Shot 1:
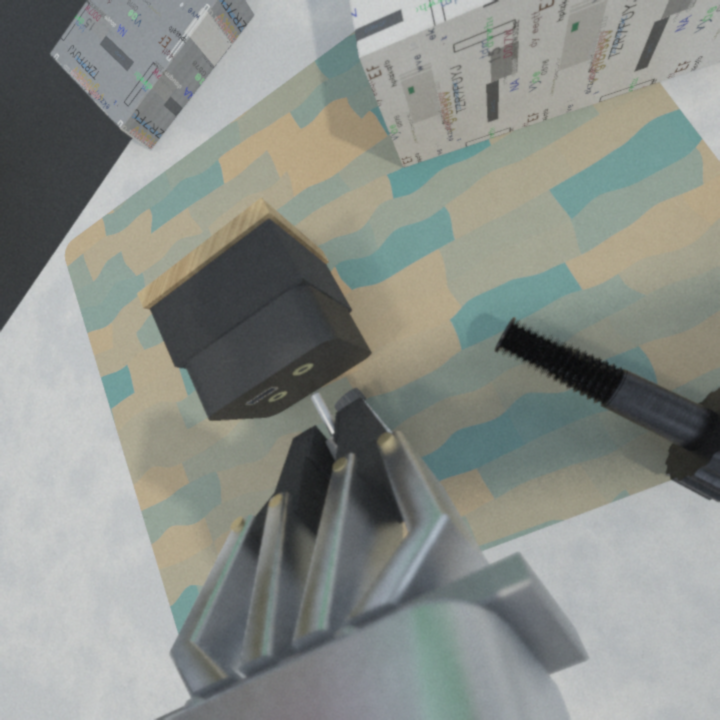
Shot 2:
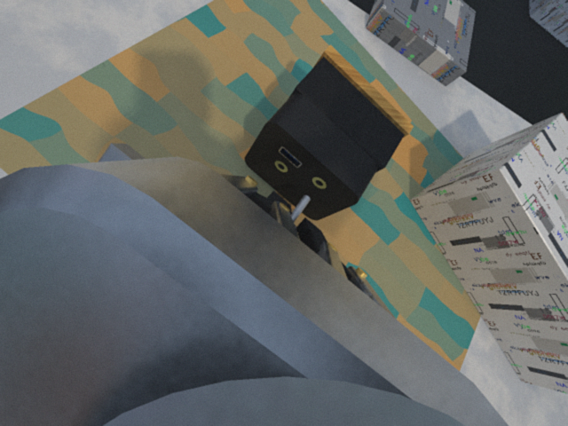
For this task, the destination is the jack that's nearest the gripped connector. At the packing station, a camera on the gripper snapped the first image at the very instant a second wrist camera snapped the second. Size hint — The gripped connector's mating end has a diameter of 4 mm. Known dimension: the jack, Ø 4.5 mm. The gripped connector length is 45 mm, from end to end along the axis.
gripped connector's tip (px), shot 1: (314, 393)
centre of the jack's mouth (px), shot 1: (302, 369)
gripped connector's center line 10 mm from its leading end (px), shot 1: (326, 416)
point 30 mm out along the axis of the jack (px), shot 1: (338, 438)
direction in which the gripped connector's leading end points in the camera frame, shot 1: [-0.48, -0.85, 0.21]
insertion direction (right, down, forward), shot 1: [-0.47, -0.85, 0.24]
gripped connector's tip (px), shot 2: (307, 196)
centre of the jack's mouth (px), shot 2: (319, 183)
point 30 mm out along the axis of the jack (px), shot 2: (289, 225)
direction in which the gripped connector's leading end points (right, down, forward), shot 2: [0.55, -0.75, 0.38]
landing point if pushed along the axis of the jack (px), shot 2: (317, 182)
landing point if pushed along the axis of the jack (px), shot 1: (302, 370)
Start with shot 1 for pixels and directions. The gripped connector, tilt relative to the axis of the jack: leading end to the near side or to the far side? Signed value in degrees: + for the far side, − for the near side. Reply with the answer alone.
-2
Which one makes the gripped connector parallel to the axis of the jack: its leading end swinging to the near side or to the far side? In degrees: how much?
far side, 2 degrees
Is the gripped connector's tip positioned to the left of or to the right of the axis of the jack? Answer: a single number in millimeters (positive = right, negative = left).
0
